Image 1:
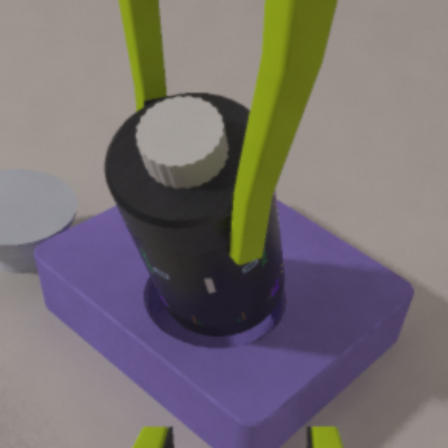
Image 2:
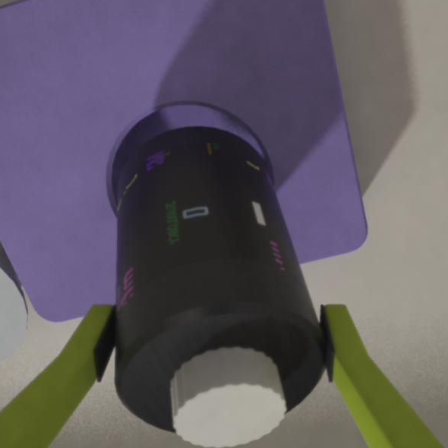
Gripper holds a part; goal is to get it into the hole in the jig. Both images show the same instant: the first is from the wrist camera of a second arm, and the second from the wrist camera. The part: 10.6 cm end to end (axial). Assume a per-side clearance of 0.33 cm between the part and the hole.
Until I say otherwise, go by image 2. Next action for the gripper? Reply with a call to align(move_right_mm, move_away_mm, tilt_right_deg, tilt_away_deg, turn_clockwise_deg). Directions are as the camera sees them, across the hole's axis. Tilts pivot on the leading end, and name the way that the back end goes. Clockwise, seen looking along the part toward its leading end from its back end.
align(-2.5, 2.6, -15, -14, 0)
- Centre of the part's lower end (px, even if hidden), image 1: (222, 281)
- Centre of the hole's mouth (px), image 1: (215, 295)
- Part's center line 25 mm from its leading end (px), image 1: (215, 254)
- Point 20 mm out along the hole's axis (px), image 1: (217, 265)
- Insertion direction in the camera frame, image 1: [-0.11, 0.64, 0.76]
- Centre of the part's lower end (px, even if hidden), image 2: (195, 191)
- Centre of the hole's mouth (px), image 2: (190, 187)
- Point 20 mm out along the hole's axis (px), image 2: (185, 201)
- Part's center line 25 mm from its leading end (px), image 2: (201, 229)
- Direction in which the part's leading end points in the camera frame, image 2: [-0.16, -0.67, 0.73]
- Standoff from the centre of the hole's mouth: 11 mm
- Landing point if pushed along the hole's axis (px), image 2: (197, 183)
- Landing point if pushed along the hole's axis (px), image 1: (221, 298)
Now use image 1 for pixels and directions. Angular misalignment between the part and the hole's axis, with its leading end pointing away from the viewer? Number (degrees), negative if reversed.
+18
